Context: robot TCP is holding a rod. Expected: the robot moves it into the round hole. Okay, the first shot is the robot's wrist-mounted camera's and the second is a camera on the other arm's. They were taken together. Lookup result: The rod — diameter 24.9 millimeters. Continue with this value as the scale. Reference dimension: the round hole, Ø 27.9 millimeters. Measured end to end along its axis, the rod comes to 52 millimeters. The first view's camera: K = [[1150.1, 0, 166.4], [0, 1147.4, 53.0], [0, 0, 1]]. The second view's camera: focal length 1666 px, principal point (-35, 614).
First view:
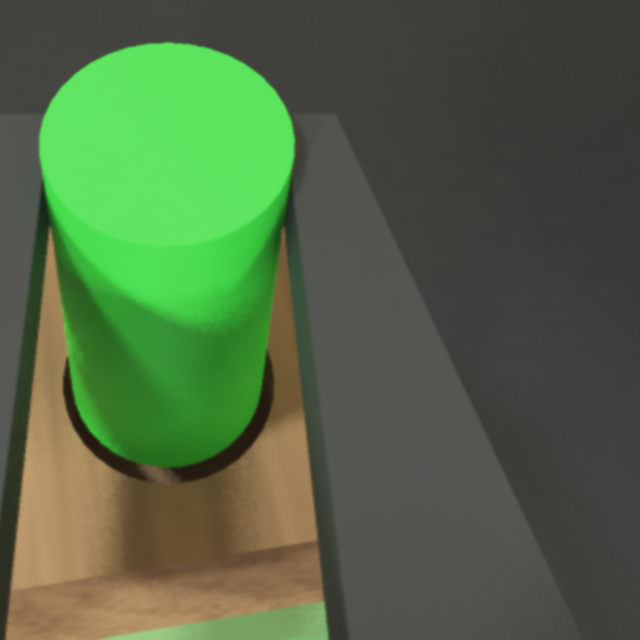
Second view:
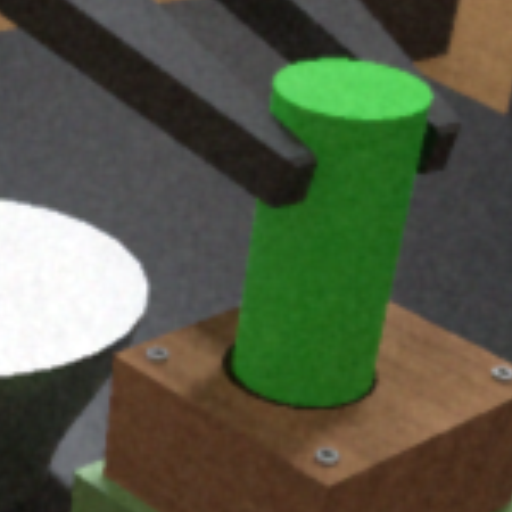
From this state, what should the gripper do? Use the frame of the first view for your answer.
It's lined up and straight, so push it straight in.
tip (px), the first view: (166, 374)
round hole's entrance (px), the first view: (168, 378)
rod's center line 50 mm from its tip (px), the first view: (166, 147)
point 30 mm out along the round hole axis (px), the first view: (168, 258)
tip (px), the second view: (302, 369)
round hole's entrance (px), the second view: (299, 369)
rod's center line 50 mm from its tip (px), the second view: (350, 98)
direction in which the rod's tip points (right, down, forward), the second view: [-0.03, 0.78, 0.62]
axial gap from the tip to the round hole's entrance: 0.1 mm
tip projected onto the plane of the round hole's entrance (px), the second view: (302, 370)
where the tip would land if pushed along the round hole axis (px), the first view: (166, 374)

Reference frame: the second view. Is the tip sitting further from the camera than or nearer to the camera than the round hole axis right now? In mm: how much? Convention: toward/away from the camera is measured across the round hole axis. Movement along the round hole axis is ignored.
nearer, 0.3 mm
